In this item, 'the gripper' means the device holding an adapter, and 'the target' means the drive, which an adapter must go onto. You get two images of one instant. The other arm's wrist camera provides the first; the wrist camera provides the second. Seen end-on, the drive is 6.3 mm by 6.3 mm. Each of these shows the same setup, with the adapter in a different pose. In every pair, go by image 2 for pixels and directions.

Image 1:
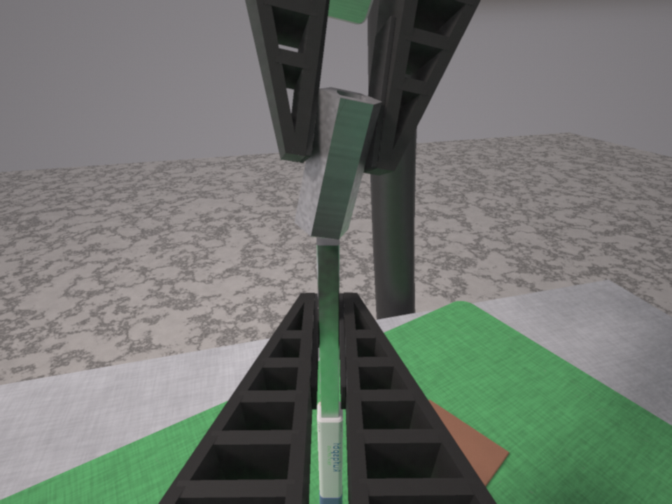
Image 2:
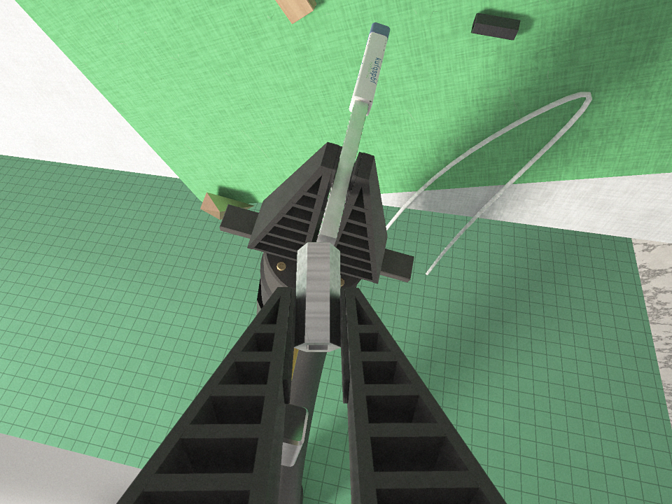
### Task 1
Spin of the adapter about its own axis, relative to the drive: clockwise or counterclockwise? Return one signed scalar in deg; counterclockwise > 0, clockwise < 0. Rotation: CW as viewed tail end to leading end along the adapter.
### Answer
9

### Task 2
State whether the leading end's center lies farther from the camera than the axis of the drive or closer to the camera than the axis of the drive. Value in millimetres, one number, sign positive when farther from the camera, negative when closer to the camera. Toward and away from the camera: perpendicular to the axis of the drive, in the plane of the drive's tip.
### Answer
0.6

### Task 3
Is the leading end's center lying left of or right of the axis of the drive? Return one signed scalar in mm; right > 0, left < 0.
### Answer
-1.7

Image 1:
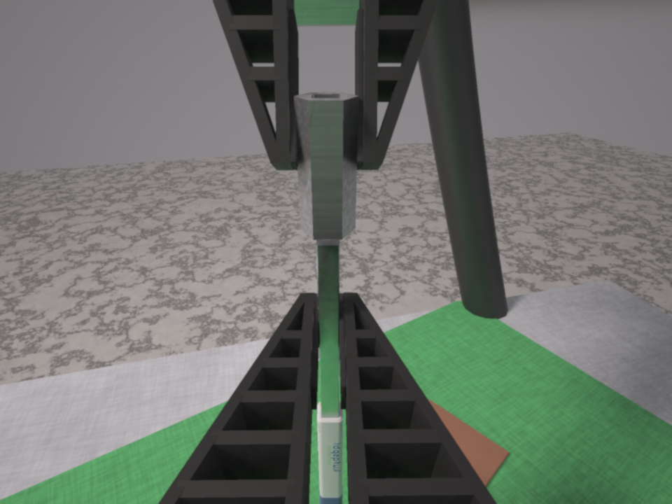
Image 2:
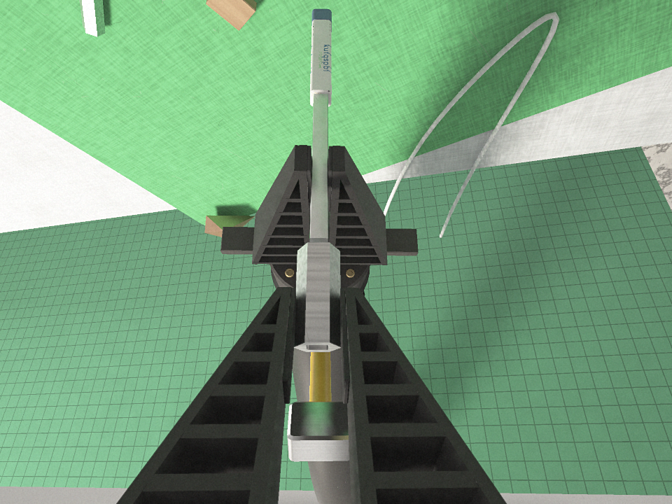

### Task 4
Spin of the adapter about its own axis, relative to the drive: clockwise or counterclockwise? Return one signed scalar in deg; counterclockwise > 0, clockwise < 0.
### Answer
0

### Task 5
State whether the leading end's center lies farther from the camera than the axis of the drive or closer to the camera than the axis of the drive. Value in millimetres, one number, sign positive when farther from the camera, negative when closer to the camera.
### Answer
0.0

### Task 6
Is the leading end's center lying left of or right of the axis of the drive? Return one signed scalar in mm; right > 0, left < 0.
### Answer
0.0

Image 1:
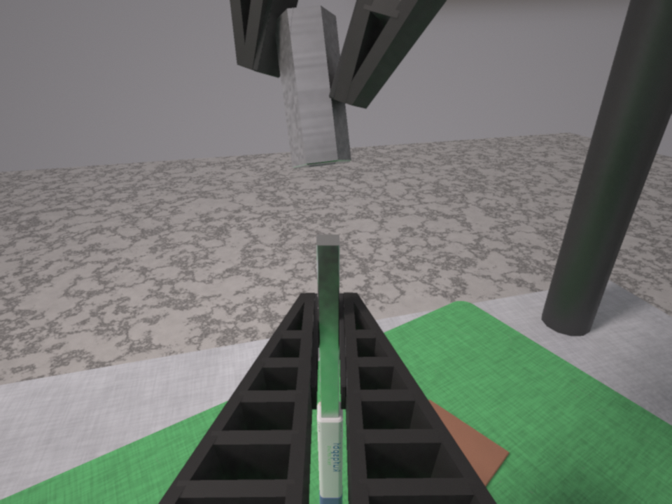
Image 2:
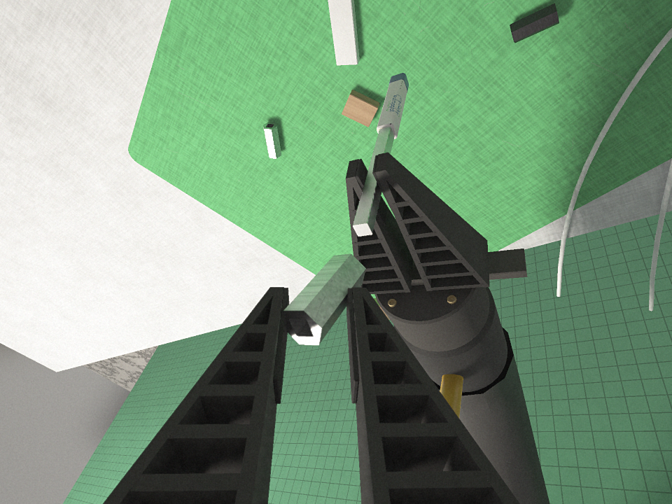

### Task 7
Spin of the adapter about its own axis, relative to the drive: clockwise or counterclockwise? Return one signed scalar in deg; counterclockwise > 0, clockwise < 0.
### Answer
3

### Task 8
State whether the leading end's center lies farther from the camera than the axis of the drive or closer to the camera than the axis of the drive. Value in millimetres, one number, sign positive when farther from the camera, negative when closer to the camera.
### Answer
0.0

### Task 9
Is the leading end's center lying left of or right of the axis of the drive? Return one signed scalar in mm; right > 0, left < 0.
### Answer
-1.5

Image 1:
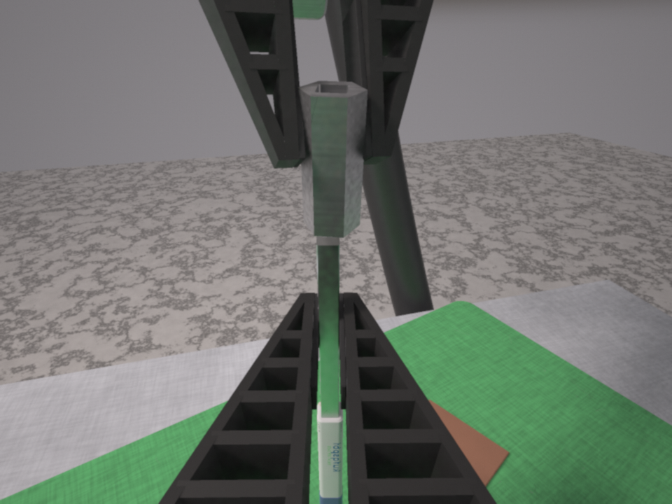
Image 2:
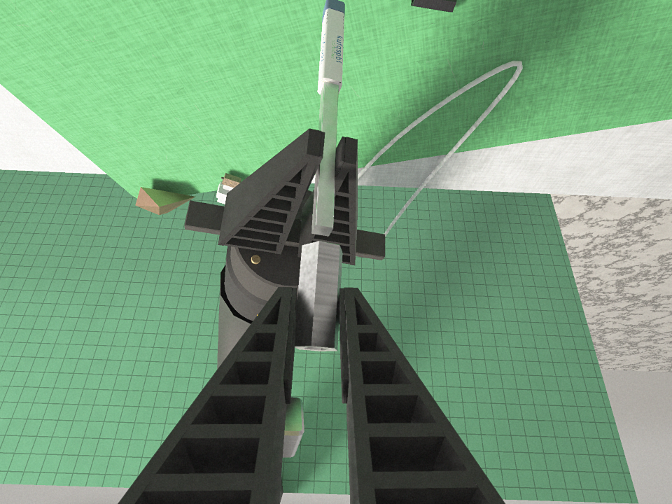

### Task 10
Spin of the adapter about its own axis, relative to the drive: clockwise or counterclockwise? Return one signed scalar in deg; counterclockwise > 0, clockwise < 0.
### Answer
-6

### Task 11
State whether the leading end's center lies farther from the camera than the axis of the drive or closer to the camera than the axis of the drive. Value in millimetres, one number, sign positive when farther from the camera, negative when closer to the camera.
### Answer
2.2

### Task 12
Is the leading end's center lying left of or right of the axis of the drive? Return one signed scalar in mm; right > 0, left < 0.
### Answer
0.5

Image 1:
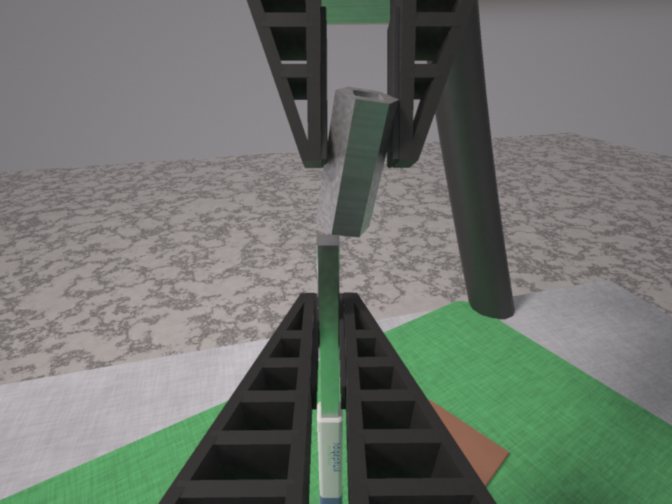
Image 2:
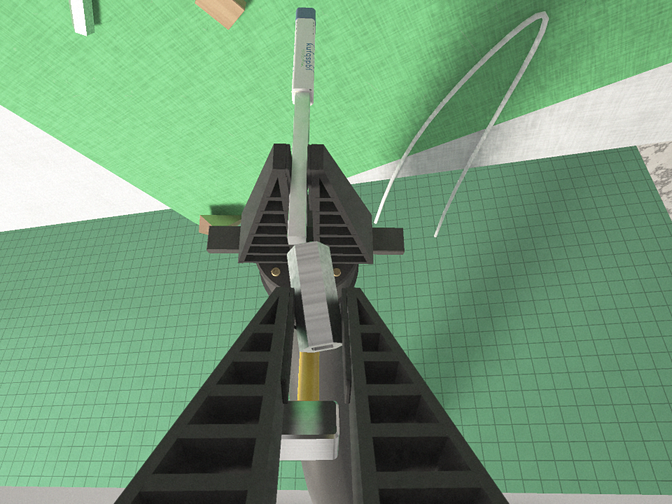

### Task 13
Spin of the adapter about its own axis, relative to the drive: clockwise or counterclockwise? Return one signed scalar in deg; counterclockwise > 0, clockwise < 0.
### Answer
5

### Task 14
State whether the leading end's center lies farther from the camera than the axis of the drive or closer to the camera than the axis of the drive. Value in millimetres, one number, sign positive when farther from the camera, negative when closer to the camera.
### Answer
-1.3

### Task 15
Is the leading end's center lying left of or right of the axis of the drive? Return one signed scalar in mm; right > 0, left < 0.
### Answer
3.9

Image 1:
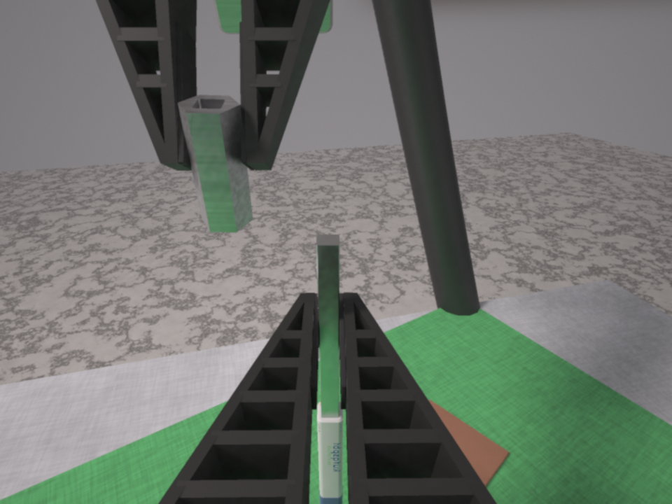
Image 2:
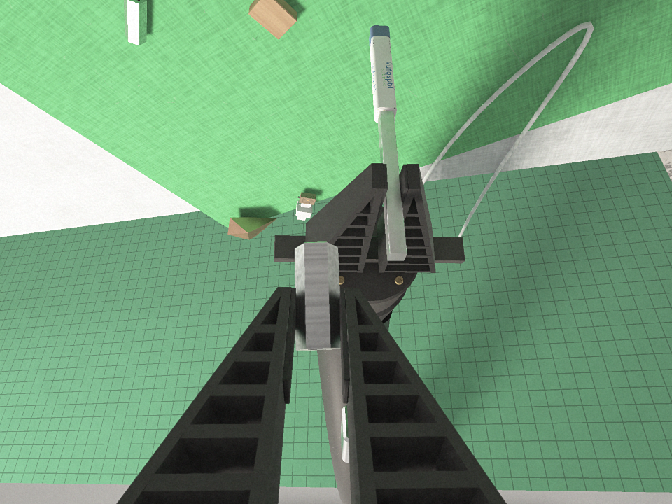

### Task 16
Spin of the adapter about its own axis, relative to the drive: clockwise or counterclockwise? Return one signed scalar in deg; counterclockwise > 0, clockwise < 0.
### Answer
1

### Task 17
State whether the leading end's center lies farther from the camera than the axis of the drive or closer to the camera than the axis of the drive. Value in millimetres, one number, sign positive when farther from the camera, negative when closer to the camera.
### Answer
-13.1

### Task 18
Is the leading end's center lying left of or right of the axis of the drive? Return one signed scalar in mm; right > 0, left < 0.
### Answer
-28.4
